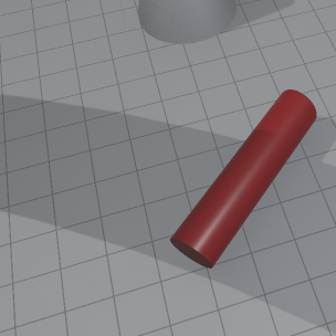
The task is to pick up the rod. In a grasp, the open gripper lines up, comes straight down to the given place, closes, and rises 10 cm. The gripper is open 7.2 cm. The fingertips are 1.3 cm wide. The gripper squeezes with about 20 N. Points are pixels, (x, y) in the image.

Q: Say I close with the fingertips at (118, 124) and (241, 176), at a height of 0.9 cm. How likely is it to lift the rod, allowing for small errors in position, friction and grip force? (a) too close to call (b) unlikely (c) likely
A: b
